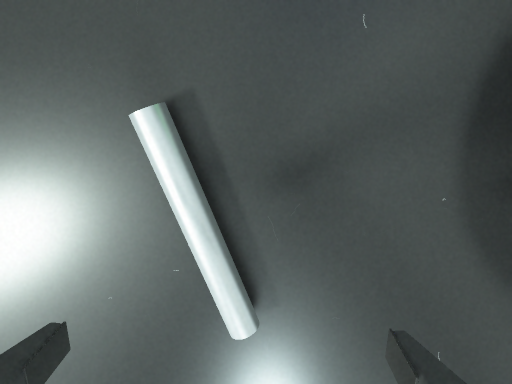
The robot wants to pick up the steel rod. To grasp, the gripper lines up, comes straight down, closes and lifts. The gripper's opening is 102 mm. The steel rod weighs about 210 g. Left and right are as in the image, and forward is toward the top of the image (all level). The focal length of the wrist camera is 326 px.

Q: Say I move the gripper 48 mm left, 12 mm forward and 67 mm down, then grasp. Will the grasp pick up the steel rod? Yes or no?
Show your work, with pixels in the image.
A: Open fingertips: (46, 223) and (245, 227)
Their height above the table: 4 mm
Way in: clear.
The fingers overlap it by 13 mm from their tips.
Width at the pads: 18 mm
Once gripped, the pads press on it head-on.
Weight: about 210 g
Center of mass: (200, 228), 1 mm horizontally from the middle of where it's gripped
The pads can hold that.
Answer: Yes

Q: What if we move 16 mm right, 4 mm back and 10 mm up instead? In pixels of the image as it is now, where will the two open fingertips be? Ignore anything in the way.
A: (107, 370) and (454, 378)

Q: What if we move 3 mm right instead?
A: (78, 335) and (396, 342)
